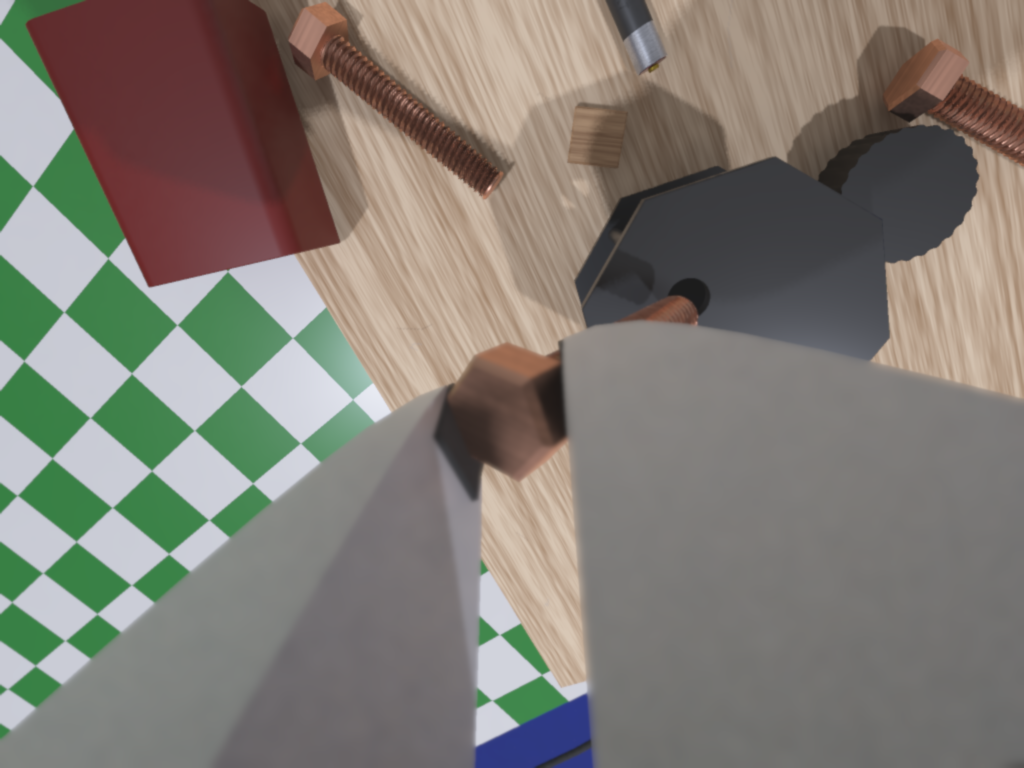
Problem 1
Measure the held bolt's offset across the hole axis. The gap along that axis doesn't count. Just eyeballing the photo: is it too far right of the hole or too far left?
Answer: It's too far left.

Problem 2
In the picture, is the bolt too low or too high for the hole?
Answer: It's too low in the picture.

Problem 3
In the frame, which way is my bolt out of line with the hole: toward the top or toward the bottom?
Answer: bottom

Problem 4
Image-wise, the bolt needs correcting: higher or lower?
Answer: Higher

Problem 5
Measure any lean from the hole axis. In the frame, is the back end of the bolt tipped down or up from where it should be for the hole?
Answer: down

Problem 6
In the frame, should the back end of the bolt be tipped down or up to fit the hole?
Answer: up

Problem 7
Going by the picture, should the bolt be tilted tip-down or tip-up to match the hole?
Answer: tip-down

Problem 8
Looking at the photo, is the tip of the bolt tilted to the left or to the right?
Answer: To the right.
